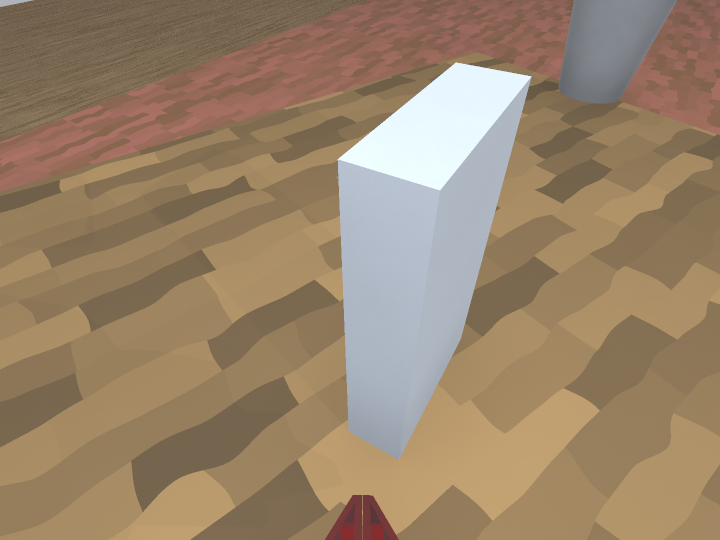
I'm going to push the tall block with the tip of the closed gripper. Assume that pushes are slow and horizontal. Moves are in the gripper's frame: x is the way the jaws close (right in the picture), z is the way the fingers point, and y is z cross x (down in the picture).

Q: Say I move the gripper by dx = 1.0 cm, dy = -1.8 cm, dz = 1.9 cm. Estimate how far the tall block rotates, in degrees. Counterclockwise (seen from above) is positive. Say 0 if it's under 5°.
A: 0

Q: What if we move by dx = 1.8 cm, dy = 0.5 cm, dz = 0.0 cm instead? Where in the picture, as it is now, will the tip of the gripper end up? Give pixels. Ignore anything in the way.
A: (421, 519)
